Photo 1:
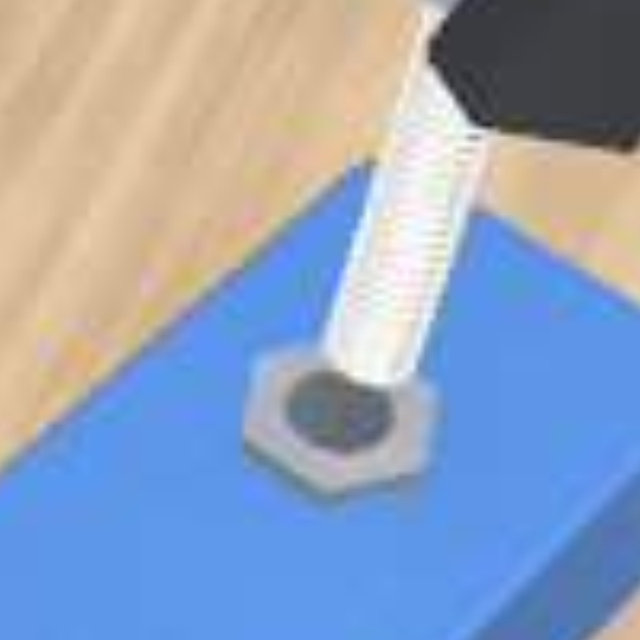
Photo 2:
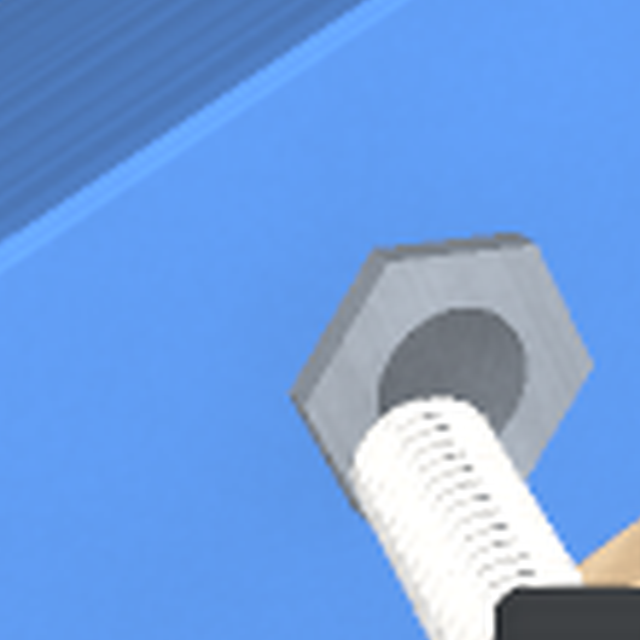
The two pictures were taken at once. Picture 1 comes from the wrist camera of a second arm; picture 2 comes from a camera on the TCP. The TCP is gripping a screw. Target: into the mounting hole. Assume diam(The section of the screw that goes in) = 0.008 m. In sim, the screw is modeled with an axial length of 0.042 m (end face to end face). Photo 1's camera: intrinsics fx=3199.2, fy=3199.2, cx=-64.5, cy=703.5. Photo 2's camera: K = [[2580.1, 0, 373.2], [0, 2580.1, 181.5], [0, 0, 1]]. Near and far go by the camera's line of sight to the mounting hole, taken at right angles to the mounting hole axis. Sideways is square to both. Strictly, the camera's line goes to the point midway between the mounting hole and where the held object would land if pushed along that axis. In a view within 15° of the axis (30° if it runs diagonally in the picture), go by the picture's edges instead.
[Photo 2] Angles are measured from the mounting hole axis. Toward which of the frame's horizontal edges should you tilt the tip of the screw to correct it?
Toward the bottom edge
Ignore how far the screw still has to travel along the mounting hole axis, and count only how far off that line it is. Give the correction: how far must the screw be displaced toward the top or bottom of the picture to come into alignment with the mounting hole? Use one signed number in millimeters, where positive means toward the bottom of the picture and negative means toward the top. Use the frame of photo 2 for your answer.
-4 mm
